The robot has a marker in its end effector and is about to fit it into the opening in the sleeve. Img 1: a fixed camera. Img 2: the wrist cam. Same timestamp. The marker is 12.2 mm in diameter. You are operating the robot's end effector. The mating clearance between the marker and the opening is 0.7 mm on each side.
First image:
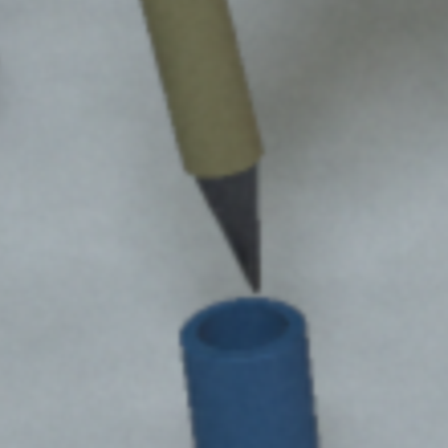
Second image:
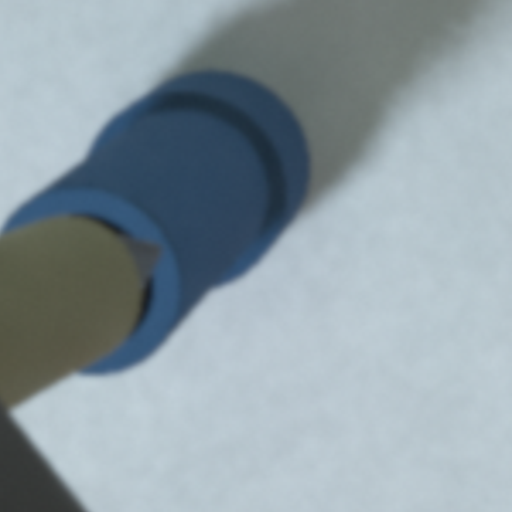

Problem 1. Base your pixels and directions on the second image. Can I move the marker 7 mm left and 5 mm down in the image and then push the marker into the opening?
Not yet. Swing the marker's tail end 3.3 deg right and 6.4 deg down in the image, pivoting on its leading end. Then make that move, and guide it straight in.
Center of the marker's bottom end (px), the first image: (256, 291)
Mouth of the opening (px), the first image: (242, 327)
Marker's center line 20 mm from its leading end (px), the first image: (227, 173)
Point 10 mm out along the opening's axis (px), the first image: (235, 269)
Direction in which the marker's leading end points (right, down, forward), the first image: [0.13, 0.86, 0.49]
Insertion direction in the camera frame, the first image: [0.00, 0.85, 0.52]
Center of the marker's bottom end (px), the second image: (155, 249)
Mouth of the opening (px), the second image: (82, 283)
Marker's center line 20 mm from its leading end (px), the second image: (77, 286)
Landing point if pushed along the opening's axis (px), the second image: (160, 245)
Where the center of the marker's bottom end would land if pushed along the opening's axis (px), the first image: (257, 299)
